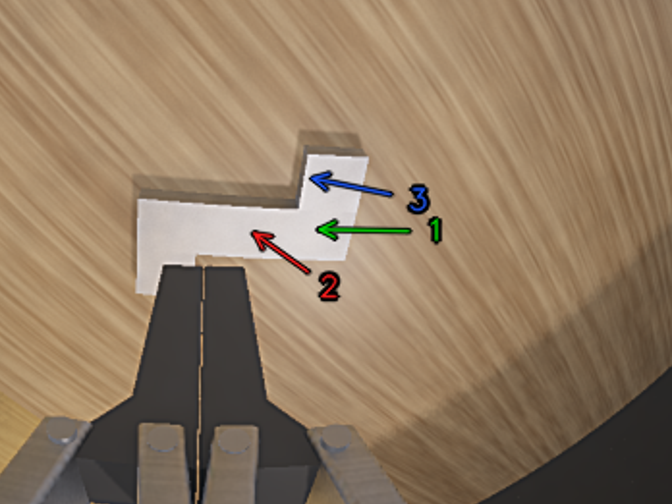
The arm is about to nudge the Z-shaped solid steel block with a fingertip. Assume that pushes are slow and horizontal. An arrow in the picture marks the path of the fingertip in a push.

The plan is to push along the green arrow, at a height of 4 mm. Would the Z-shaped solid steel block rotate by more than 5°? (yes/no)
no
